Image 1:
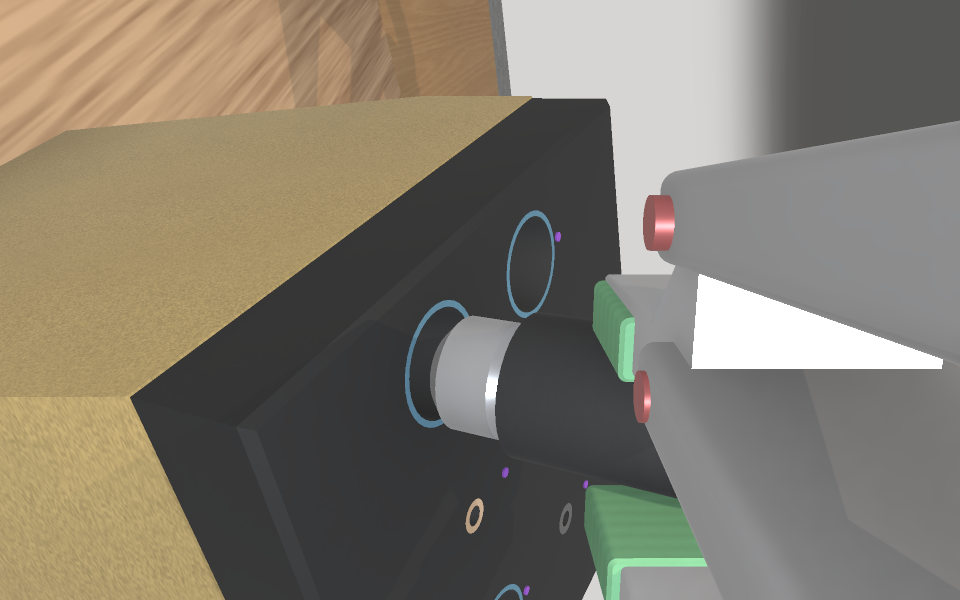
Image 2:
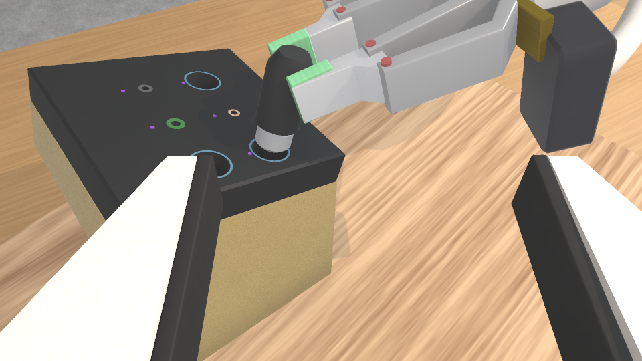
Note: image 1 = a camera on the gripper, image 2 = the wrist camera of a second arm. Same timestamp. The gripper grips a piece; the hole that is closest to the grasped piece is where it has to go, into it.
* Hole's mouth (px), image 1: x=442, y=363
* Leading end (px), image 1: x=451, y=369
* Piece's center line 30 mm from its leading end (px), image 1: x=631, y=404
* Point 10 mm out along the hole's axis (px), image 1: x=496, y=374
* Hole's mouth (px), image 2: x=269, y=149
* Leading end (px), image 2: x=272, y=144
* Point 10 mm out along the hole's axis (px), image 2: x=273, y=133
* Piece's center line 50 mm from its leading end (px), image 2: x=293, y=55
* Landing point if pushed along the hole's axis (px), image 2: x=271, y=148
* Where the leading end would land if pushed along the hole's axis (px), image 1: x=439, y=367
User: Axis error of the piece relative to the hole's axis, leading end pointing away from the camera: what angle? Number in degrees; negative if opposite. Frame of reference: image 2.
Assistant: 0
